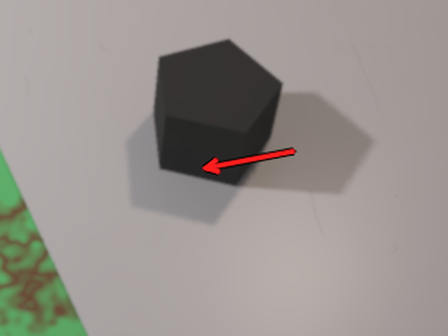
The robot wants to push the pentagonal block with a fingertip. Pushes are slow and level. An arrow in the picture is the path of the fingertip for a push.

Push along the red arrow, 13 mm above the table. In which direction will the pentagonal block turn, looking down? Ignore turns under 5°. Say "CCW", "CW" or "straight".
CW
